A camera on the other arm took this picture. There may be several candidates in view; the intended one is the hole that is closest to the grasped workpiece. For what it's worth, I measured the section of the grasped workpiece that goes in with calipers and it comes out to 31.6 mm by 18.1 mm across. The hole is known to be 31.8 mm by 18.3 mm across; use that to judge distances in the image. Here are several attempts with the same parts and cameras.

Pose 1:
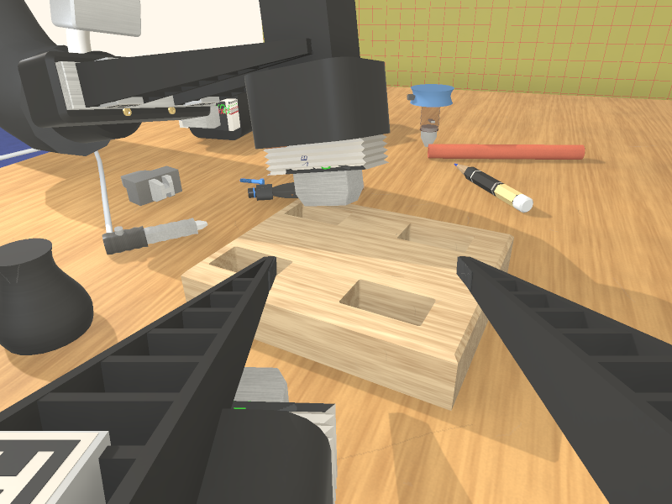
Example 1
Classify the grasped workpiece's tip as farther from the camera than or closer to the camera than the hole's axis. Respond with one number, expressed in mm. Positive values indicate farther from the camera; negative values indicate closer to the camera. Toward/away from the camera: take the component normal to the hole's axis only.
3.2
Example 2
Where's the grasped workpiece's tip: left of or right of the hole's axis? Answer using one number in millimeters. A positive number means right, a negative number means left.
6.6
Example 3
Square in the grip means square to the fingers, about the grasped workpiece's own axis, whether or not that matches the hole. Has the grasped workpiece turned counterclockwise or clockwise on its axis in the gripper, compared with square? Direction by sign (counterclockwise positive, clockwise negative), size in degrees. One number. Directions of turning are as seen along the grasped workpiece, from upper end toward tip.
0.0

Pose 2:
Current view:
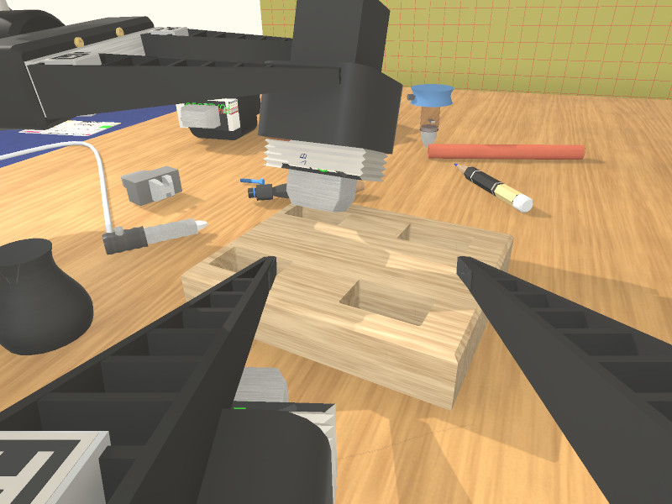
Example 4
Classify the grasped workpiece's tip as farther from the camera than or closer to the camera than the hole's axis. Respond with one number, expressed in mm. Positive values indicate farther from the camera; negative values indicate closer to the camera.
0.0
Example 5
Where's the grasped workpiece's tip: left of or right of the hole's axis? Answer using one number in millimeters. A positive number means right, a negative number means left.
0.1
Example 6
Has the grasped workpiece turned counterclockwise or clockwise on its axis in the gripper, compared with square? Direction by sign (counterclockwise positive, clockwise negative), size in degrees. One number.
-19.9

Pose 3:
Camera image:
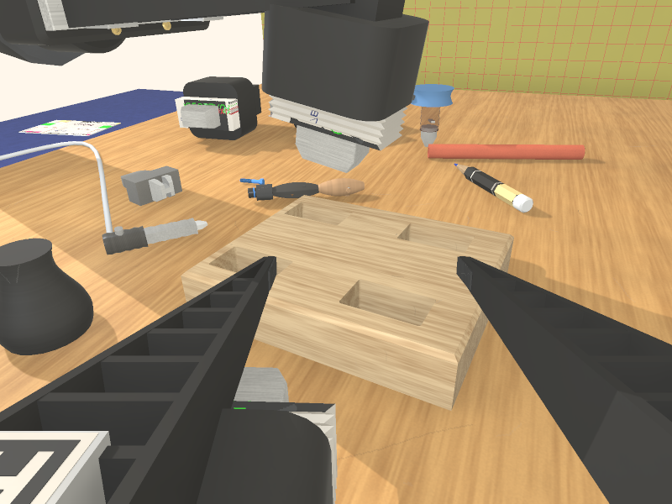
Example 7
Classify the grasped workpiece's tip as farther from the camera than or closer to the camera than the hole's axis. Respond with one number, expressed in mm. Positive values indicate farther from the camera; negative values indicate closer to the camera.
-2.1
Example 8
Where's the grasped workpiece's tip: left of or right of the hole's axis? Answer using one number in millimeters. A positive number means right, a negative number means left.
6.8

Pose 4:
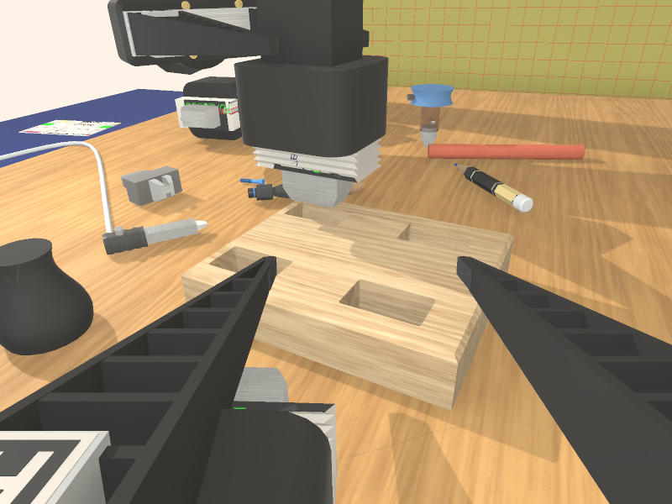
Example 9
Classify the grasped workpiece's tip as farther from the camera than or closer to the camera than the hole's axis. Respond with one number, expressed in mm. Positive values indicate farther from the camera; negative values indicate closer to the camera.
0.0
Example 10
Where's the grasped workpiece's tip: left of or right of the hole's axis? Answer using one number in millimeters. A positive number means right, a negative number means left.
0.0
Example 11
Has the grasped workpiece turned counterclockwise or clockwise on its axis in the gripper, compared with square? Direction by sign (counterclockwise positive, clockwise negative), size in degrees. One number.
29.3

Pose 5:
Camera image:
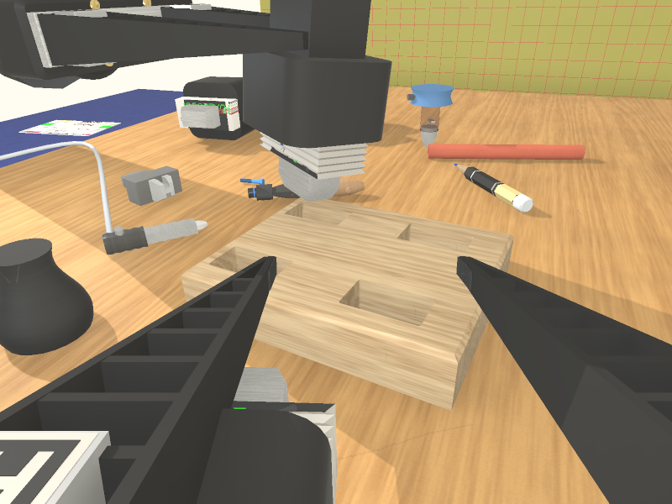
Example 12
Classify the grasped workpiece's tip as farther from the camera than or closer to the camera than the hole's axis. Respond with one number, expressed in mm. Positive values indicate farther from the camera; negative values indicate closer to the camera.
2.5
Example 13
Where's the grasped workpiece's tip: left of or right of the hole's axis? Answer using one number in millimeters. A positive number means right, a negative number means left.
-5.5
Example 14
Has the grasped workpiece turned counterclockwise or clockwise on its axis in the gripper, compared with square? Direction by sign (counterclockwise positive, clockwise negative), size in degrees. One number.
-27.5

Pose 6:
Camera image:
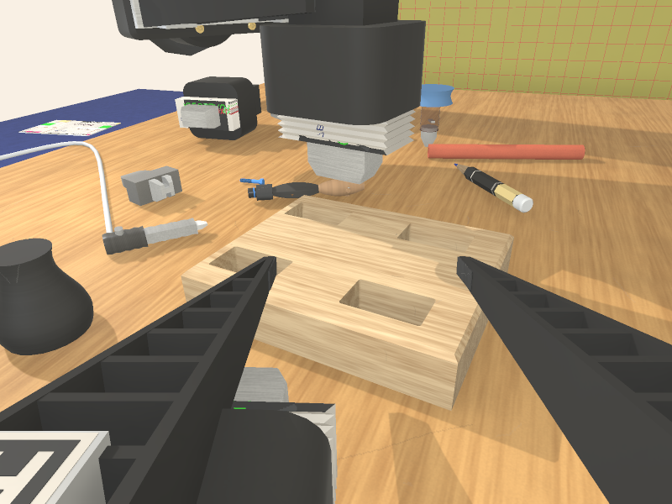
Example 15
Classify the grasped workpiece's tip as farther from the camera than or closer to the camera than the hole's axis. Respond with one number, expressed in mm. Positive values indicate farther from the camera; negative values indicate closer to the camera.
-8.2
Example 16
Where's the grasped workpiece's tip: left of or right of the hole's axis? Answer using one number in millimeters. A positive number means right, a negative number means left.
13.7
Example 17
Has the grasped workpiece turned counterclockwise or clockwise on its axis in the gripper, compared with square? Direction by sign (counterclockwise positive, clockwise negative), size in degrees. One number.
21.9

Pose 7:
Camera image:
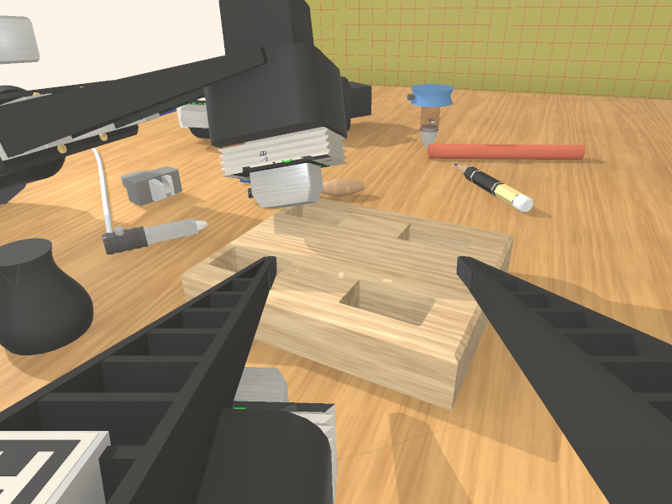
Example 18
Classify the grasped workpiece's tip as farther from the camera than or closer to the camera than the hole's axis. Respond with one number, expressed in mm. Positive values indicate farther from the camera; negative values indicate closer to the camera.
-6.5
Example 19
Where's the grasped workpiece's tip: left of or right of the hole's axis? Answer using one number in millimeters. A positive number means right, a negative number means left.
-14.6
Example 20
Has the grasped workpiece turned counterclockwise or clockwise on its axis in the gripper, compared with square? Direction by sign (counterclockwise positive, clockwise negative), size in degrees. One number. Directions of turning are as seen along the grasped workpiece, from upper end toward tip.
-2.6

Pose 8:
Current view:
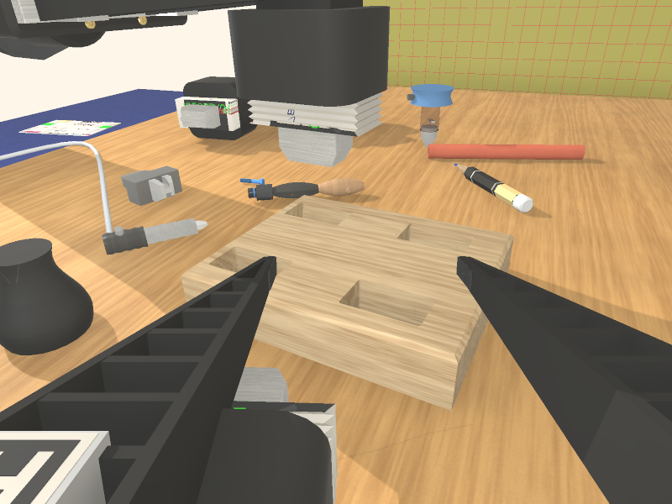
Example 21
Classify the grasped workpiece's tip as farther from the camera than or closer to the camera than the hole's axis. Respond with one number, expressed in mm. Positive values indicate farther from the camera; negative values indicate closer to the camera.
0.0
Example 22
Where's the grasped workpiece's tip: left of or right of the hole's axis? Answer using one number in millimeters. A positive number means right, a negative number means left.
0.0
